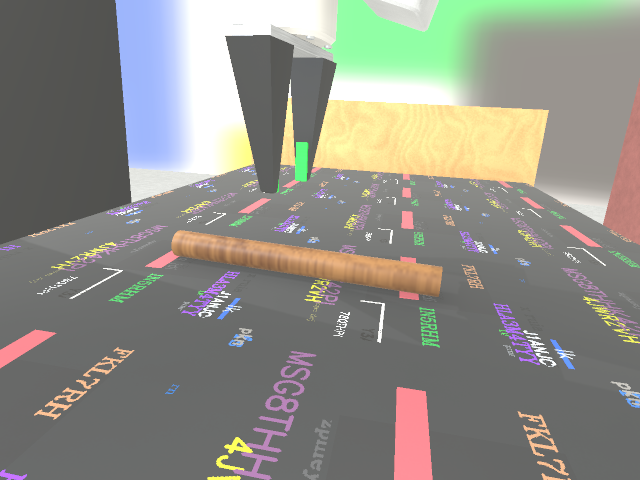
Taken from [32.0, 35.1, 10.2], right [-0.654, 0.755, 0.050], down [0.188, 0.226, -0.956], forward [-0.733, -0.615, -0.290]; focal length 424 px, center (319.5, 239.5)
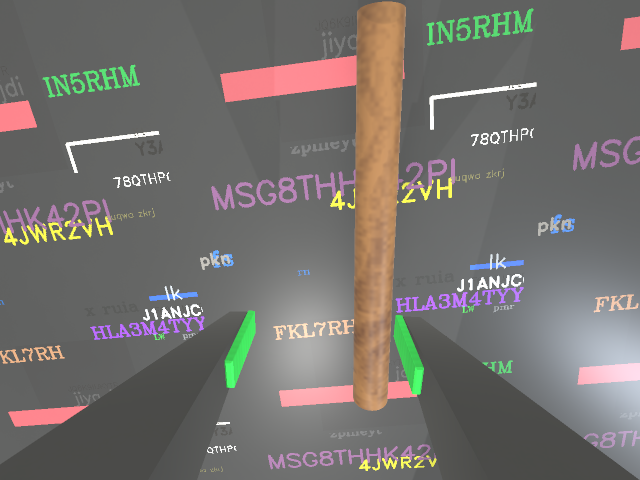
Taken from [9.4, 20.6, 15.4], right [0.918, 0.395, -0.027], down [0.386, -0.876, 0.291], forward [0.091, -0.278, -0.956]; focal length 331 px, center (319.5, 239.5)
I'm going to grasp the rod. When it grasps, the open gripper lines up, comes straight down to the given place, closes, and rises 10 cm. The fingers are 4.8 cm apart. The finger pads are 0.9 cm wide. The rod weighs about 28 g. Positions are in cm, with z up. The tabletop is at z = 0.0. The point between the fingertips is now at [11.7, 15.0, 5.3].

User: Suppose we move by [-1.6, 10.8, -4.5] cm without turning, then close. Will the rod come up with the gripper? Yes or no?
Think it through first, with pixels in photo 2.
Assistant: Open fingertips: [338, 17] and [465, 18]
Their height above the table: 0.8 cm
Way in: clear.
The fingers overlap it by 1.0 cm from their tips.
Width at the pads: 1.7 cm
Once gripped, the pads press on it head-on.
Weight: about 28 g
Center of mass: [374, 237], 8.7 cm horizontally from the middle of where it's gripped
The pads can hold that.
Answer: Yes

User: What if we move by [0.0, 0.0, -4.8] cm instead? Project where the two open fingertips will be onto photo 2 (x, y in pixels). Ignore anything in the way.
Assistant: [276, 269] and [375, 272]

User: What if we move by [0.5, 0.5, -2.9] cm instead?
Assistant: [284, 280] and [397, 283]

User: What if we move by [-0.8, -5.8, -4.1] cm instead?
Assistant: [219, 365] and [312, 368]

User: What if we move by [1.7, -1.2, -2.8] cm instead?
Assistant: [296, 323] and [405, 326]

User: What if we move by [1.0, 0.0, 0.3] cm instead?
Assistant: [282, 337] and [423, 341]
